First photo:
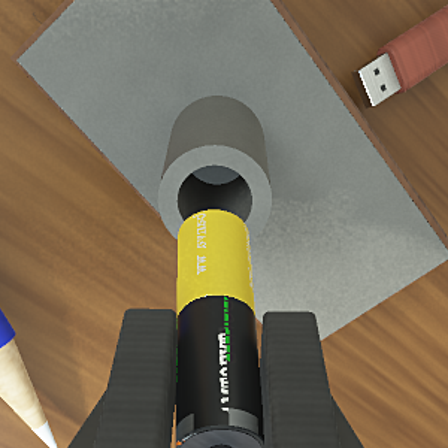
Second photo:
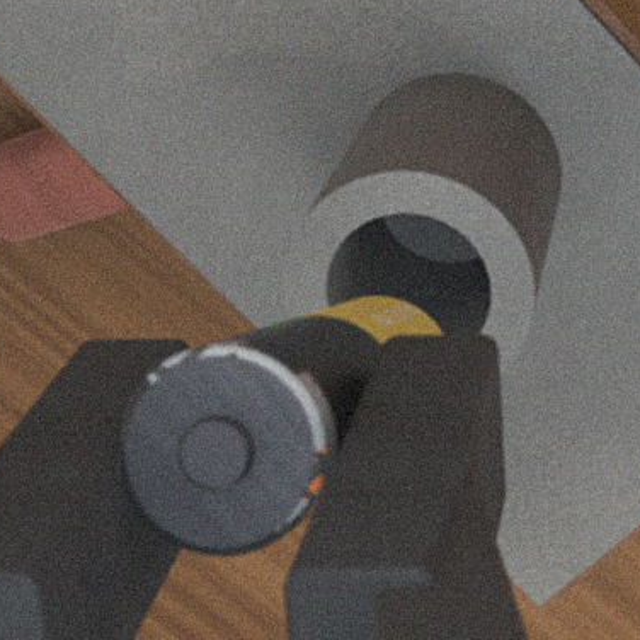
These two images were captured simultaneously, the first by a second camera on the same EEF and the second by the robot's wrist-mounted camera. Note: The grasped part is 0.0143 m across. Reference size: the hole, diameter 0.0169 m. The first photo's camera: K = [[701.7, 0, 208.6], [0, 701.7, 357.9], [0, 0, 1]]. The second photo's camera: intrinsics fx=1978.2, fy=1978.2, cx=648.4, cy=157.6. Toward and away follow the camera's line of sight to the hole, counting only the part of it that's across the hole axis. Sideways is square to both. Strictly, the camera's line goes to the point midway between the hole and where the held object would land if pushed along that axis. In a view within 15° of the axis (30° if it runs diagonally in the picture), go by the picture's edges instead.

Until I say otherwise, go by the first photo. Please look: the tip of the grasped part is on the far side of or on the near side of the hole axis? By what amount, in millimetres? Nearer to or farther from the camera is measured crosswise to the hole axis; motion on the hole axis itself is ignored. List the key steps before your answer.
The first photo: tip at (213, 236), hole at (214, 201)
The second photo: tip at (378, 373), hole at (408, 291)
Let g be the gap along the axis, d the offset away from the first photo's camera, and s the offset to the right in the first photo
s ≈ 0.0 mm
In the first photo it looks 6.8 mm out along the axis: 0.38 g + 0.92 d = 6.8
In the second photo it looks 8.0 mm out along the axis: 0.38 g - 0.85 d + 0.36 s = 8.0
Solving: g = 19.5 mm, d = -0.7 mm
Final answer: 0.7 mm to the near side
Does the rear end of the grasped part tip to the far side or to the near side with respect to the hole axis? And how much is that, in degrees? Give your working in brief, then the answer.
If it were straight, the grasped part would be seen about 25° from end-on
It's seen about 42° from end-on
Its rear end leans 42 - 25 = 17° to the far side, so its tip points to the near side
Final answer: 17° to the far side
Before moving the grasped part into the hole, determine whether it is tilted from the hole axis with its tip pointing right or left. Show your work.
Tip at (213, 236)
30 mm back along its center line: (217, 352)
If it were straight, that would be at (210, 313)
The difference has a component of 8.9 px right
At about 5.86 px/mm, that's 8.9 / 5.86 = 1.5 mm
Its rear end leans asin(1.5 / 30) = 3° that way, so its tip points left
Final answer: left
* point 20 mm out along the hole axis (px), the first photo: (213, 240)
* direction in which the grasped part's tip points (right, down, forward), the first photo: [-0.02, -0.79, 0.62]
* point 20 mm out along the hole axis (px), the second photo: (377, 368)
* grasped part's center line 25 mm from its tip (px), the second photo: (311, 406)
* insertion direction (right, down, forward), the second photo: [0.03, -0.29, 0.96]
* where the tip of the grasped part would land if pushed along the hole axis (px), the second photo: (408, 298)
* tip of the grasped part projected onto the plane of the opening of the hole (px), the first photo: (214, 198)
